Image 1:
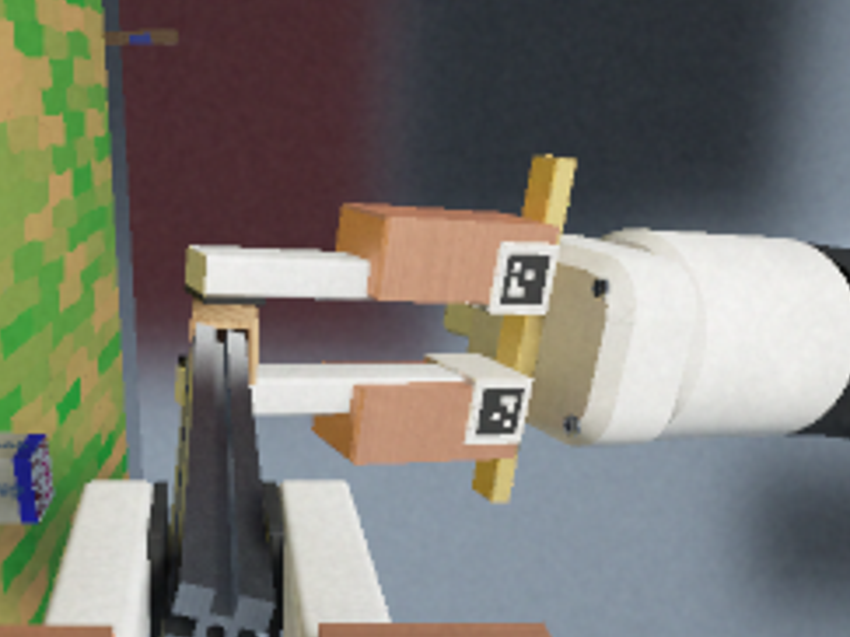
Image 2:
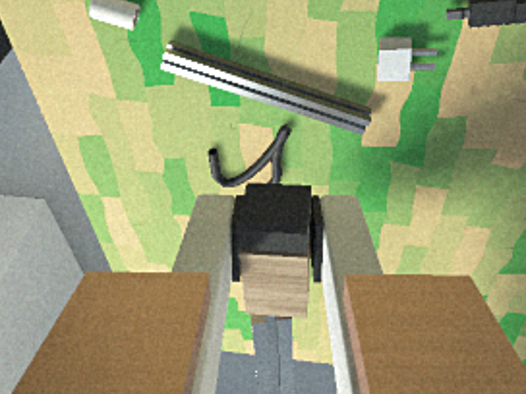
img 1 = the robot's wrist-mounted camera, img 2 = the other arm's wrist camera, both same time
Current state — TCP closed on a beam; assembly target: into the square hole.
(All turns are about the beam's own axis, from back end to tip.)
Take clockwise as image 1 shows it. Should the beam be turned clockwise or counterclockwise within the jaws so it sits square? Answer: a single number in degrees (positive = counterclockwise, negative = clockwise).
+15
